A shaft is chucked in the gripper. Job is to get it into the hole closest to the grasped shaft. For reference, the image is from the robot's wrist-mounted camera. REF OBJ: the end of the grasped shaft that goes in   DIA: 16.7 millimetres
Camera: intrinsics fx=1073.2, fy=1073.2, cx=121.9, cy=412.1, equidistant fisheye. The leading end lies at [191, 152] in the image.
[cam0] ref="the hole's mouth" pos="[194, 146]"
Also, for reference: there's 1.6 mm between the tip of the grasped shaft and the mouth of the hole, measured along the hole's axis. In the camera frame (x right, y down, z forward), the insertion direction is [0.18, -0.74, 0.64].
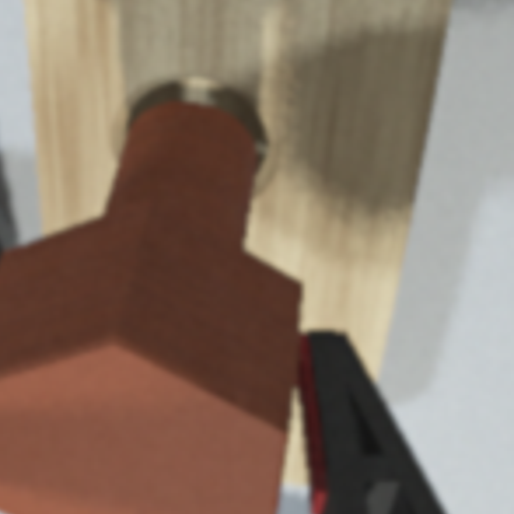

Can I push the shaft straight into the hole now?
Yes. It's lined up and straight, so push it straight in.
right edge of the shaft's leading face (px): [247, 165]
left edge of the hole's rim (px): [123, 130]
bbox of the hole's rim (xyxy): [123, 84, 267, 204]
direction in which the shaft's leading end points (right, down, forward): [0.18, -0.75, 0.64]
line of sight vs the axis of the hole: 35°
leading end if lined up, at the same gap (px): [193, 154]
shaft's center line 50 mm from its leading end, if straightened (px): [119, 467]
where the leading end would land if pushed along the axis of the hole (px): [193, 144]
